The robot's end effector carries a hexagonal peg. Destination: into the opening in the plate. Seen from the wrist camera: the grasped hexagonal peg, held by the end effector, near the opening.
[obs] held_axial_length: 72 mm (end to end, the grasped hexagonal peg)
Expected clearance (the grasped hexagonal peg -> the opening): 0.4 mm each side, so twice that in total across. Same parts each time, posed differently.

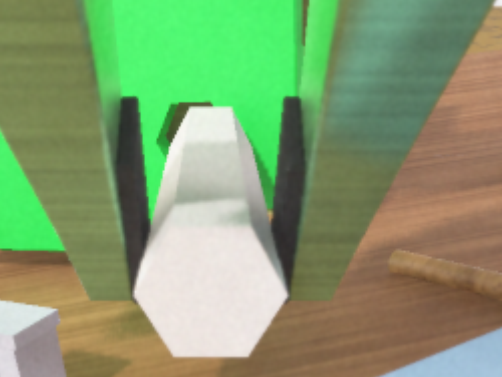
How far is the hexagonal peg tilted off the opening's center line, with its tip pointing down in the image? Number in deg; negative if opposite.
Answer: 3
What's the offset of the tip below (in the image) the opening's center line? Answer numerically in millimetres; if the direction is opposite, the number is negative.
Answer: -0.9

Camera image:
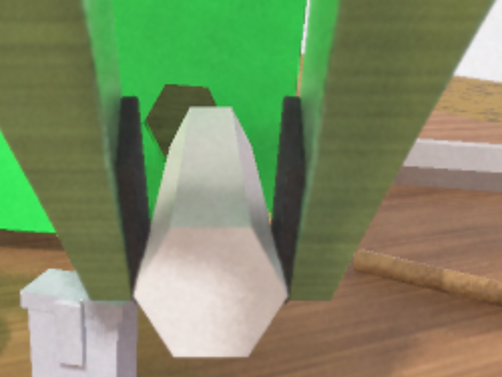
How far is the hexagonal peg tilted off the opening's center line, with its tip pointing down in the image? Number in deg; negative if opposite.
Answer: 0
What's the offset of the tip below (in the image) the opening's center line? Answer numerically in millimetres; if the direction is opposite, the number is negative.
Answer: 2.2

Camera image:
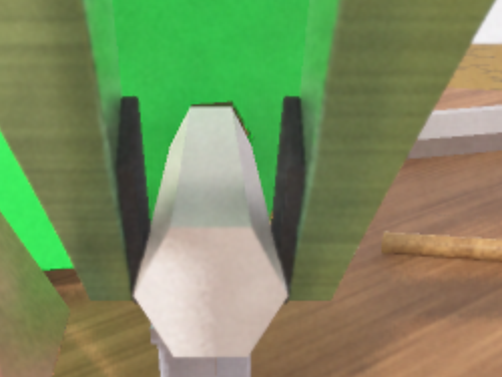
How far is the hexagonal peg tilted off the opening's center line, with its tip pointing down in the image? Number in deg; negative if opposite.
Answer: 0
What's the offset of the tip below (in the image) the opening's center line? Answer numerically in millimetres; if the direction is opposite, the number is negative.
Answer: -0.8

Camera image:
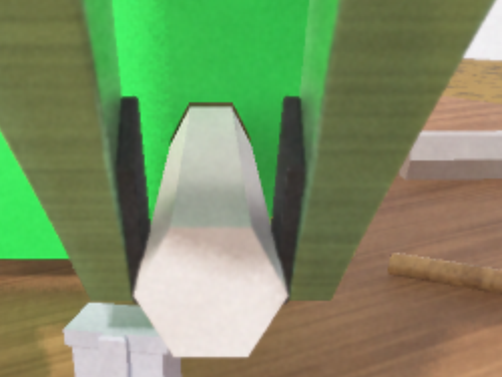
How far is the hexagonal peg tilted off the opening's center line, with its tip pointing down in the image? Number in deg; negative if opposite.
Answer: 0
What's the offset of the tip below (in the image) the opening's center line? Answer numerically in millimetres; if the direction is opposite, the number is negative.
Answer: 0.0

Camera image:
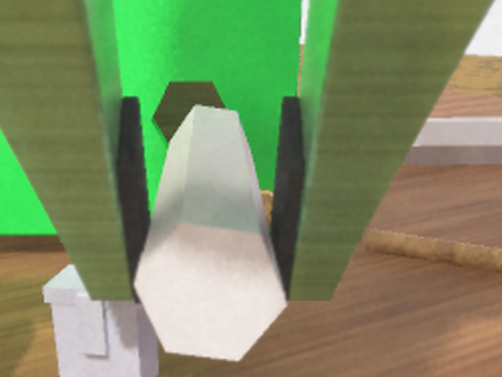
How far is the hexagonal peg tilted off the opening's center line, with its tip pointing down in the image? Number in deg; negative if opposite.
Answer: 0
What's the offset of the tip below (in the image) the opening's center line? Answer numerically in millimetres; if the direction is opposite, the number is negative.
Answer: 2.5

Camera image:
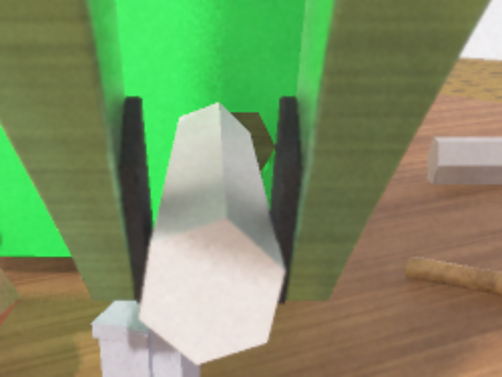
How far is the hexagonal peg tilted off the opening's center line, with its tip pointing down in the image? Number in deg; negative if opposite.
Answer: 0
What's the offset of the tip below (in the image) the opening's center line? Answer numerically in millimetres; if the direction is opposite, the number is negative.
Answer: -2.6

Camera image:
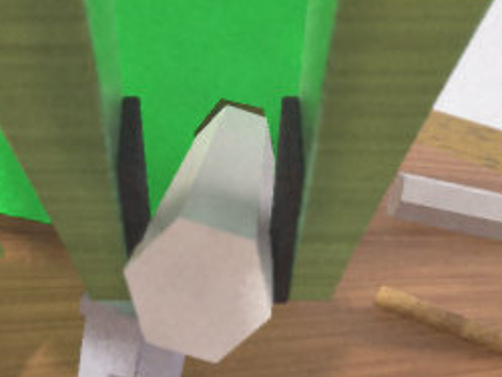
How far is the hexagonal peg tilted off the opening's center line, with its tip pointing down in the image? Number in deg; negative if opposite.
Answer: 0
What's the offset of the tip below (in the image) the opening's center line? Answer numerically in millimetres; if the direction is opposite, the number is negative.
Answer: 0.2

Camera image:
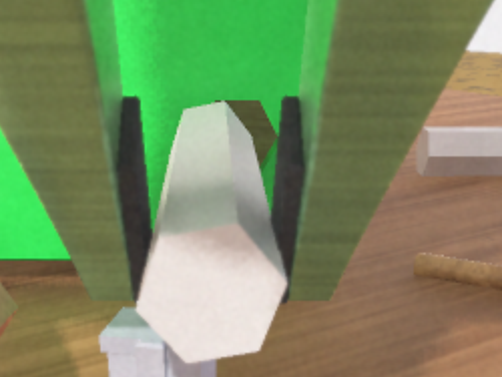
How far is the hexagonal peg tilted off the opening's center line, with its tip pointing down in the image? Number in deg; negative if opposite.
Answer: 0
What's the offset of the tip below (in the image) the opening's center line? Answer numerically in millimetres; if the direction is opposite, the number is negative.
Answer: 0.1
